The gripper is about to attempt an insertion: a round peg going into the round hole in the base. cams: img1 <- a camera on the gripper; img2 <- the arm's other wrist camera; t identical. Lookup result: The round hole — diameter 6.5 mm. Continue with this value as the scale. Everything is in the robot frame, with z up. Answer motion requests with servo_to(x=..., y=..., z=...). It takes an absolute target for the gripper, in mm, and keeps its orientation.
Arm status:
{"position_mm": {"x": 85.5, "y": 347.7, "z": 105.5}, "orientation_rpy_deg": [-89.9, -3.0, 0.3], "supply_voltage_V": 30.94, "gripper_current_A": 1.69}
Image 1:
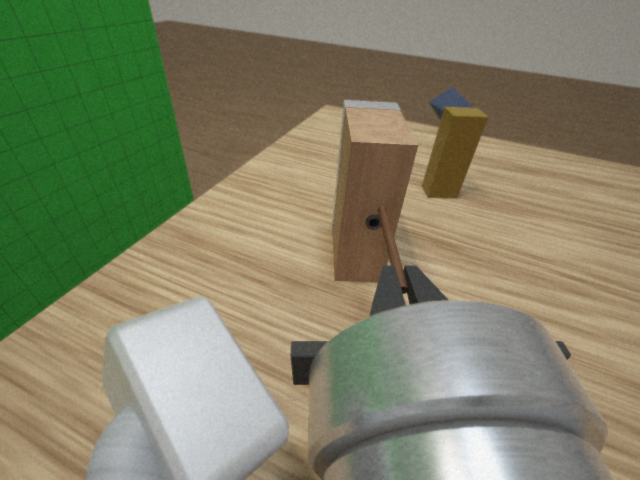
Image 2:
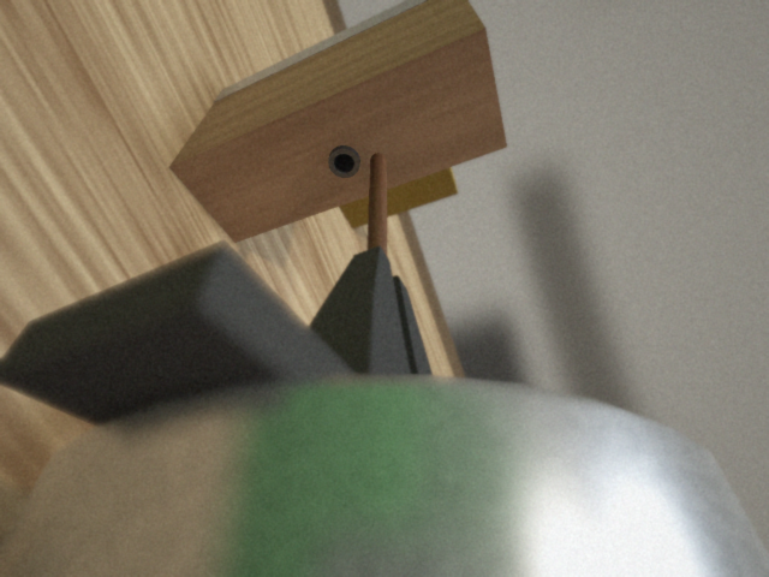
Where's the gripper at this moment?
{"x": 85.5, "y": 347.7, "z": 105.5}
